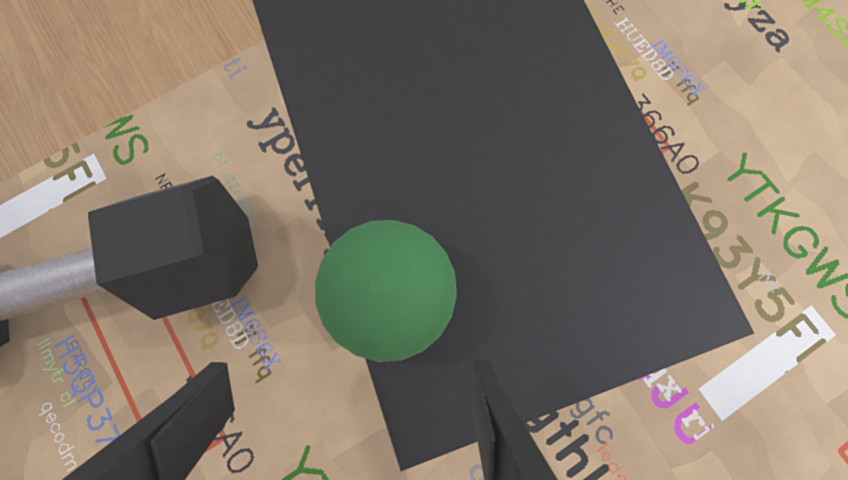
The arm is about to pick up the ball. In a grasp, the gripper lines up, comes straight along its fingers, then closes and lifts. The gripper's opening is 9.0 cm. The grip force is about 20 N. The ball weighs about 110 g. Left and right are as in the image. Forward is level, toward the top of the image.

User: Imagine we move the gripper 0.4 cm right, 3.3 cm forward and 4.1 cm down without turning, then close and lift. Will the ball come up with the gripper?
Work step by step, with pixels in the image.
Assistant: Open fingertips: [289, 298] and [469, 297]
Their height above the table: 3.6 cm
Way in: clear.
The fingers overlap it by 3.2 cm from their tips.
Width at the pads: 6.9 cm
Once gripped, the pads press on it about 10° from head-on.
Weight: about 110 g
Center of mass: [386, 288]
The pads can hold that.
Answer: Yes

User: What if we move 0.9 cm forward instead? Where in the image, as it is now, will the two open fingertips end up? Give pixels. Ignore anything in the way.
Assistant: [233, 361] and [471, 359]

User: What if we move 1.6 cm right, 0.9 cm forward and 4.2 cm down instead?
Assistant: [311, 347] and [493, 346]

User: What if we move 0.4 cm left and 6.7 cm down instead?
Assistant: [288, 359] and [450, 358]

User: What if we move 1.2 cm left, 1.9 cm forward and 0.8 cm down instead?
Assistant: [217, 331] and [438, 330]

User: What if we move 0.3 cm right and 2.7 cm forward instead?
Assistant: [245, 312] and [477, 310]

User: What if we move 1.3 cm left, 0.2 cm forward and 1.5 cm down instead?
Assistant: [221, 374] and [436, 372]

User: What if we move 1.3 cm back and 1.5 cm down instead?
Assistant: [248, 412] and [468, 411]

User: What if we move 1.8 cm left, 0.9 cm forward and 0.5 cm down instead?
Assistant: [193, 358] and [422, 357]
